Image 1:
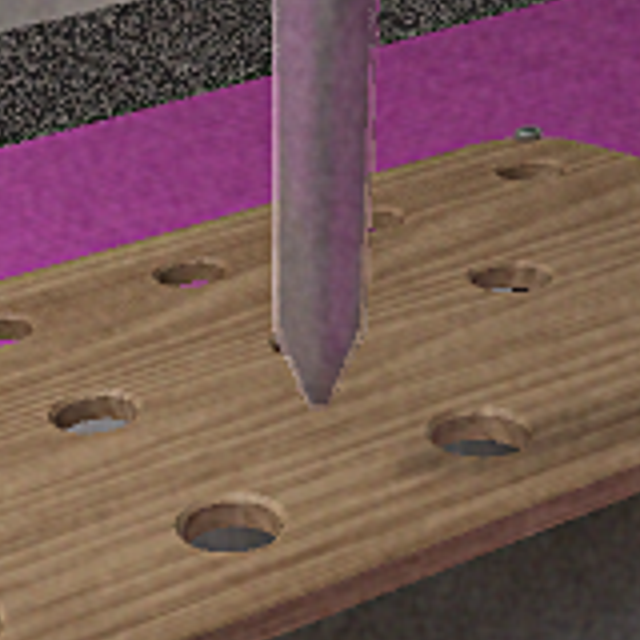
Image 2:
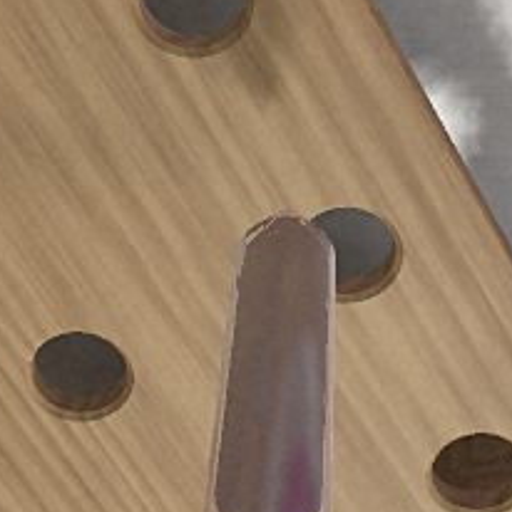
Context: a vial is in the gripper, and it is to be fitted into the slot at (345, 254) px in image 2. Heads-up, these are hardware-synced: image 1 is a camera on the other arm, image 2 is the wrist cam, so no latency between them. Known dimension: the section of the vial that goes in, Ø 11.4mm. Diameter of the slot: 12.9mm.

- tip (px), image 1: (318, 406)
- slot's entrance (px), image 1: (231, 521)
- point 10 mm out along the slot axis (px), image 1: (228, 453)
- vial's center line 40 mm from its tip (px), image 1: (324, 77)
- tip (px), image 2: (288, 218)
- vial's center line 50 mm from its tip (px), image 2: (269, 473)
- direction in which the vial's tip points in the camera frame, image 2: [0.06, -0.40, 0.91]
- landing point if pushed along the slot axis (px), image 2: (287, 172)
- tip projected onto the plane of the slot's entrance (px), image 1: (319, 485)

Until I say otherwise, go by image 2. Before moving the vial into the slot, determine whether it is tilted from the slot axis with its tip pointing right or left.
right

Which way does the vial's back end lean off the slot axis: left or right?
left

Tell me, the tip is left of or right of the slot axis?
left

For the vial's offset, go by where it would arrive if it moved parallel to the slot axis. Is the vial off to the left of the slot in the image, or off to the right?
It's off to the left.

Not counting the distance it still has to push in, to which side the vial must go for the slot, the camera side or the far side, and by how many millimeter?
To the far side, 12.2 mm.

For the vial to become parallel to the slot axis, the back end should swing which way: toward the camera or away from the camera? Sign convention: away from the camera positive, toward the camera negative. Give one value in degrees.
2.0
